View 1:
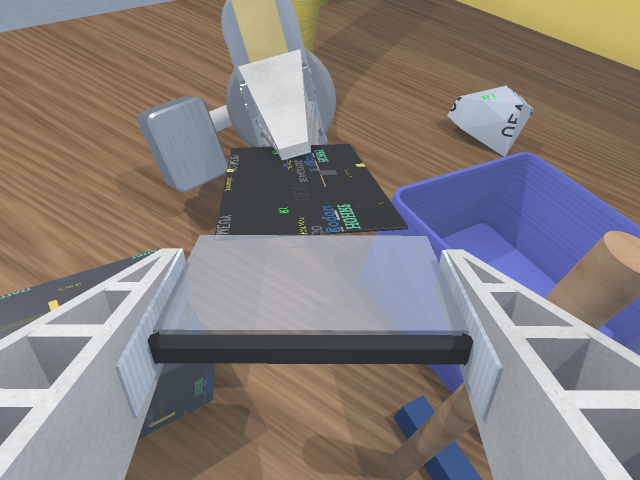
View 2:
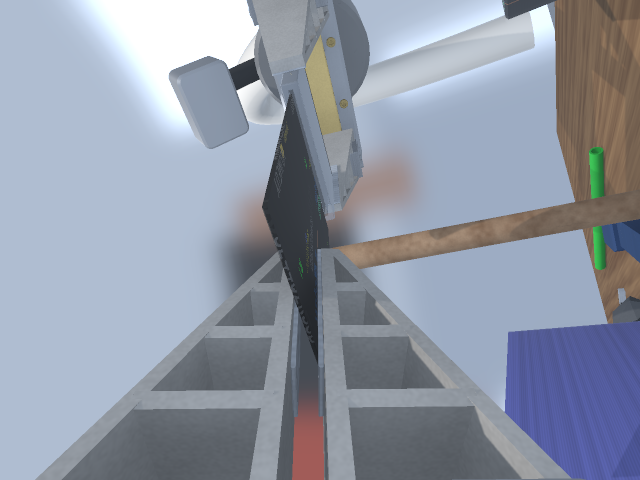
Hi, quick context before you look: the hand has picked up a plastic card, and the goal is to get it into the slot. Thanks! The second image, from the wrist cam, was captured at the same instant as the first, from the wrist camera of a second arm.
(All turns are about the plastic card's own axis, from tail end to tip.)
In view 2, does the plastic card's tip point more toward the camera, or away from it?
away
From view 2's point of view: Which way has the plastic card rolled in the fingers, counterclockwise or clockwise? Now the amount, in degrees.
counterclockwise, 14°
